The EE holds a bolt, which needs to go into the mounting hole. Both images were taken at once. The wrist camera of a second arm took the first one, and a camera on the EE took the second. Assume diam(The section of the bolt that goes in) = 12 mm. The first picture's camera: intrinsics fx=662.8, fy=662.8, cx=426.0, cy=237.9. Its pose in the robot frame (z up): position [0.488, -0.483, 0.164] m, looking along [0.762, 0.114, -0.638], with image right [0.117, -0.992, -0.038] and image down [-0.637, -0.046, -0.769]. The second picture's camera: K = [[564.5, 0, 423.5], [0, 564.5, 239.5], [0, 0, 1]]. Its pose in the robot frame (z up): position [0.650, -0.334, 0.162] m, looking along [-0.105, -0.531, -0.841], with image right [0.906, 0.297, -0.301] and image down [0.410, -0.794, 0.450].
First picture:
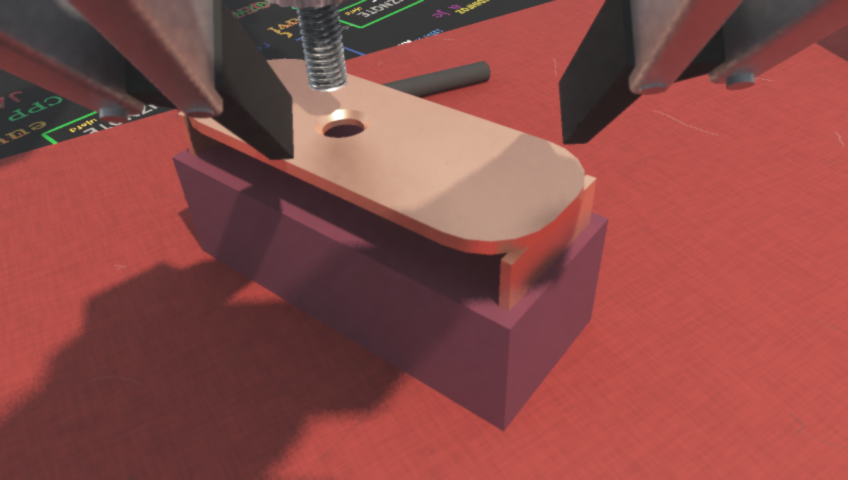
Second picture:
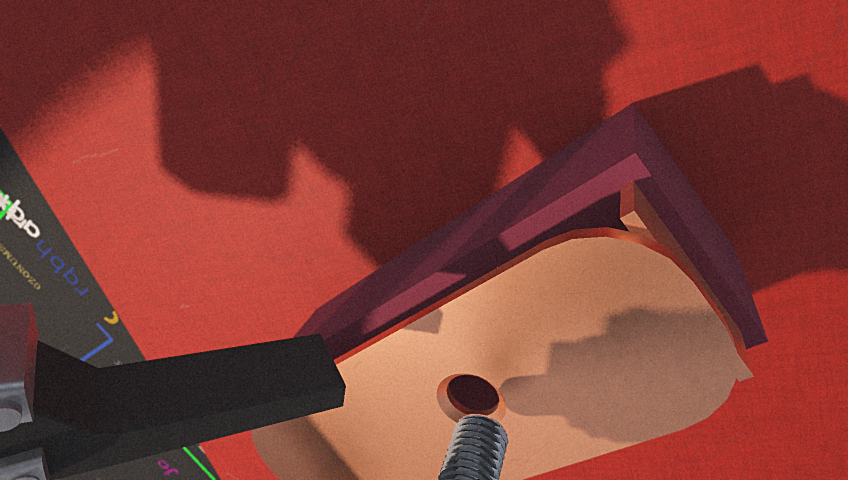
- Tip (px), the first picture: [328, 84]
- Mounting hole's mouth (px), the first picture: [342, 123]
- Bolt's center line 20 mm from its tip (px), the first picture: [319, 18]
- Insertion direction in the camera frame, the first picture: [0.04, 0.77, 0.64]
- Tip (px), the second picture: [481, 433]
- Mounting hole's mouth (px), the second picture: [470, 401]
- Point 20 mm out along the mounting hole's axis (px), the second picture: [448, 467]
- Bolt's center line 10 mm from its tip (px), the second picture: [471, 469]
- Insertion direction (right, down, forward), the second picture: [0.30, -0.45, 0.84]
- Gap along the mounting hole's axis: 11.0 mm
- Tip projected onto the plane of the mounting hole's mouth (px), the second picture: [491, 398]
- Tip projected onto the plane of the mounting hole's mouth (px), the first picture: [333, 116]
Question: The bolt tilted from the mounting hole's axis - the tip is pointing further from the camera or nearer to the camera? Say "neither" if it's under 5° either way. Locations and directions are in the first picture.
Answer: neither
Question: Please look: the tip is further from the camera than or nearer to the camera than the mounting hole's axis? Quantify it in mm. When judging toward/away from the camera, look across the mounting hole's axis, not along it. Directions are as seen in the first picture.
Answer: Further, 5.0 mm
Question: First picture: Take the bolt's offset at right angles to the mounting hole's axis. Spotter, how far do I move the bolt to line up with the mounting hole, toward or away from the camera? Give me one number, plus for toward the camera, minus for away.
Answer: +5.0 mm
